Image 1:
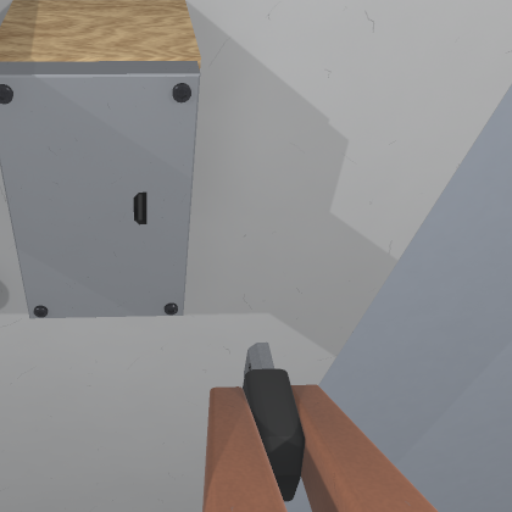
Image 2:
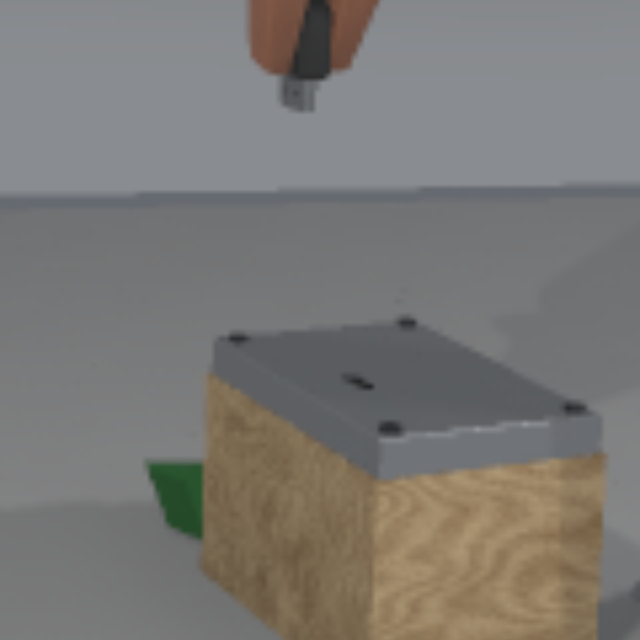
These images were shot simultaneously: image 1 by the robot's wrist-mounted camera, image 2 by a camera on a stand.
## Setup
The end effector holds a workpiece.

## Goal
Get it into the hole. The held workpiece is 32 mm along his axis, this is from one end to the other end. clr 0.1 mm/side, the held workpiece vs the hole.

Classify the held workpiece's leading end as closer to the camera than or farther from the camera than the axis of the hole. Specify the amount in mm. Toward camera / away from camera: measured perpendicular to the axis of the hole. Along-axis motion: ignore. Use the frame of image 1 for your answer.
7 mm closer
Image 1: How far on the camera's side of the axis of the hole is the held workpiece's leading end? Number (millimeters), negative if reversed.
7
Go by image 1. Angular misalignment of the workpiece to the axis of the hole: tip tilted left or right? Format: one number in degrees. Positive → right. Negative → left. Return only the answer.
0
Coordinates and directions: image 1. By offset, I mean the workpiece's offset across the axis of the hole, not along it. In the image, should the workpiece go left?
Yes
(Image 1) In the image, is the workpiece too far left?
No
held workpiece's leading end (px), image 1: [254, 360]
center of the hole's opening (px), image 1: [140, 208]
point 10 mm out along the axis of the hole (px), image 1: [141, 225]
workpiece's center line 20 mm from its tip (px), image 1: [270, 435]
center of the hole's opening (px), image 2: [358, 382]
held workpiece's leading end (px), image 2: [298, 108]
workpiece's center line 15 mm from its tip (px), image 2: [301, 50]
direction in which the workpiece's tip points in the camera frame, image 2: [-0.05, 0.99, 0.15]
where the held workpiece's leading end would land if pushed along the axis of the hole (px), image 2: [288, 401]
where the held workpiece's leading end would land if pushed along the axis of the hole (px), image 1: [214, 181]
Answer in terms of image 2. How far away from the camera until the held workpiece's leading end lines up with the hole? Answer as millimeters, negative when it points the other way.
21
